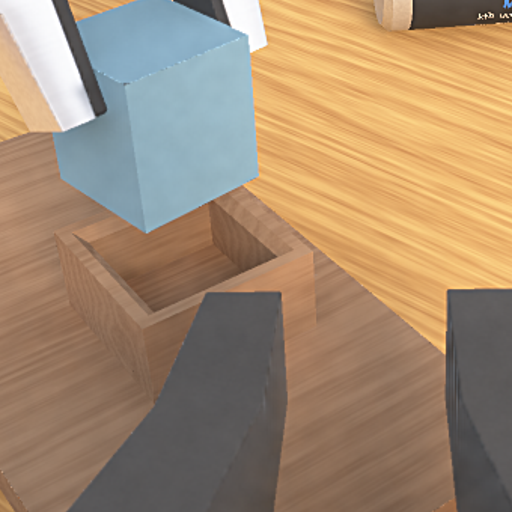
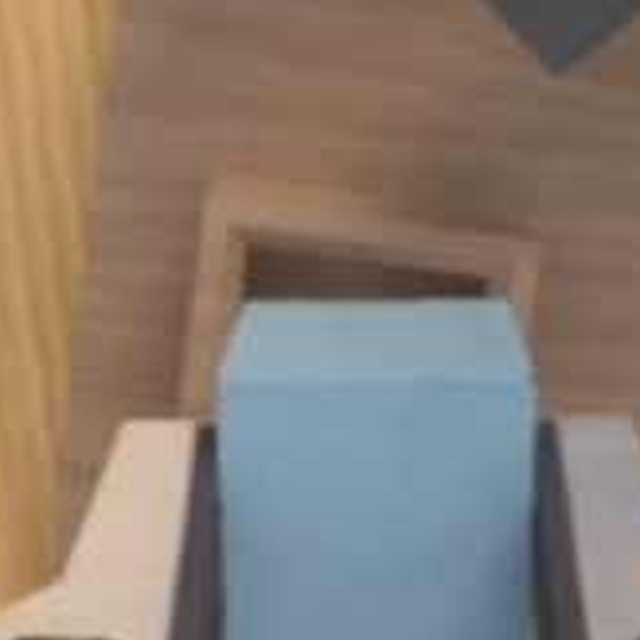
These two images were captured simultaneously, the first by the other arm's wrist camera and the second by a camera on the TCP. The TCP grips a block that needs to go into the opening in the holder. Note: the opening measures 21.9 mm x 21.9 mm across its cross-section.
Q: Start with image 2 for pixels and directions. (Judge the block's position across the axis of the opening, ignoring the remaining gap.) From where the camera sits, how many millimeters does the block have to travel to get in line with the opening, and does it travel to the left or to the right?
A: 2.0 mm, to the left

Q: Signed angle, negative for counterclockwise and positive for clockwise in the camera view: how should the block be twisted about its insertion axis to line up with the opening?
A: 9°

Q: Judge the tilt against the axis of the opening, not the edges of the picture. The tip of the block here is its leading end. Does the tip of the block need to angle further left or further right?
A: Further left

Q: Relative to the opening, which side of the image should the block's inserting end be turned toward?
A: Left

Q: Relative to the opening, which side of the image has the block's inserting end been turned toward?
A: Right
